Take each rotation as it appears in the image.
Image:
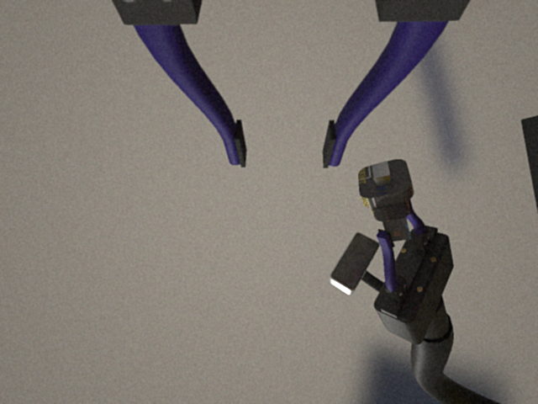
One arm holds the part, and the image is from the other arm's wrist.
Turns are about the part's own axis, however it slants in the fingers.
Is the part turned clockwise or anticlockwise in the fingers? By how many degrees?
30° anticlockwise
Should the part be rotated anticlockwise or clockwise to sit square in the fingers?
clockwise
